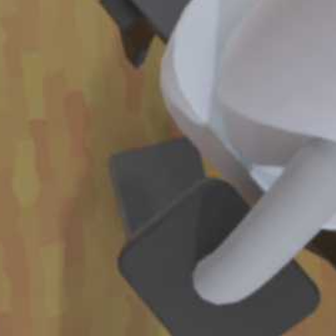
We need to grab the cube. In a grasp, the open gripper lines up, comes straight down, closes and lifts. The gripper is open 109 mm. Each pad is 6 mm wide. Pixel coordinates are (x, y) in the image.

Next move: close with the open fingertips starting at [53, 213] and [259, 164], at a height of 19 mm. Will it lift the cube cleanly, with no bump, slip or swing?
Yes.
